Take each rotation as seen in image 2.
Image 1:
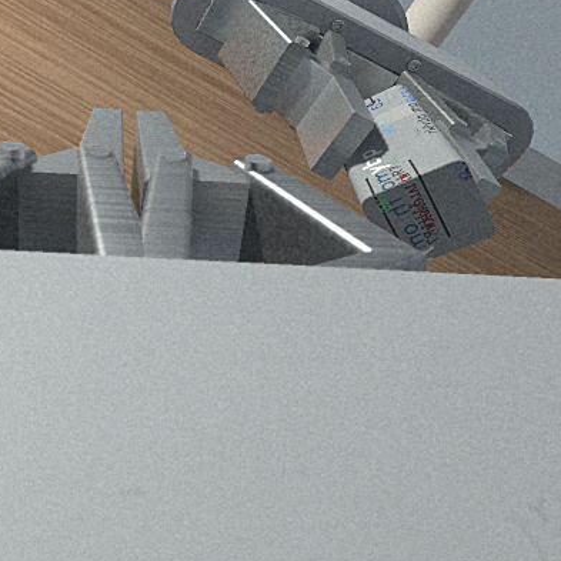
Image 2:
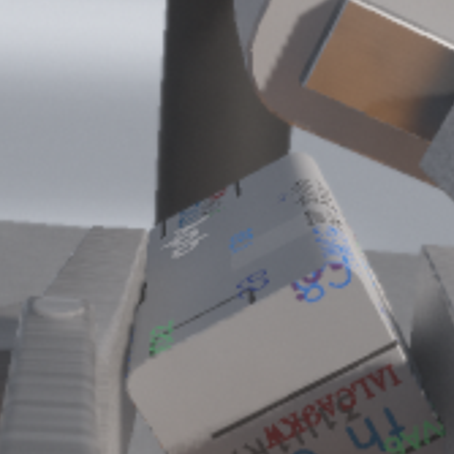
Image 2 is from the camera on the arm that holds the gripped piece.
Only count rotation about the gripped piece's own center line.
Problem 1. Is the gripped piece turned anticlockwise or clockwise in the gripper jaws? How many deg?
Anticlockwise, 32 degrees
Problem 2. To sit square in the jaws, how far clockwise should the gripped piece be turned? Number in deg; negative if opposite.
32
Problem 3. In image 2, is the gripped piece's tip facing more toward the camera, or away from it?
Away
